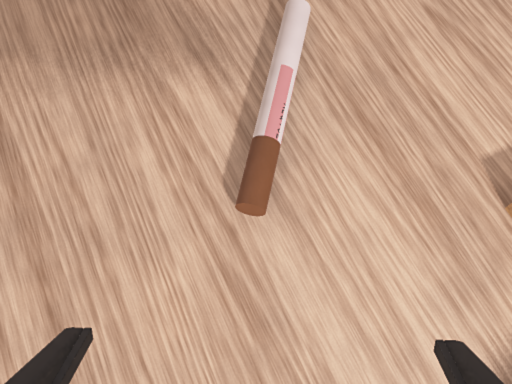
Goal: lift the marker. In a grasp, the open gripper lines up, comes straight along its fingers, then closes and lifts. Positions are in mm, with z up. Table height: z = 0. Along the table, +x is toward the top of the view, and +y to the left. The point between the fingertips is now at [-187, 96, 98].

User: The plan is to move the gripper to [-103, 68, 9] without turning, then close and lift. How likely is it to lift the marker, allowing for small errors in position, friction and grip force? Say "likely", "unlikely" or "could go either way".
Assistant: could go either way

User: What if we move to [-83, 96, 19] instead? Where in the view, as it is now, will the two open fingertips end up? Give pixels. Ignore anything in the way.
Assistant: [171, 145] and [350, 149]

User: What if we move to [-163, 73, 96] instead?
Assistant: [183, 250] and [498, 260]
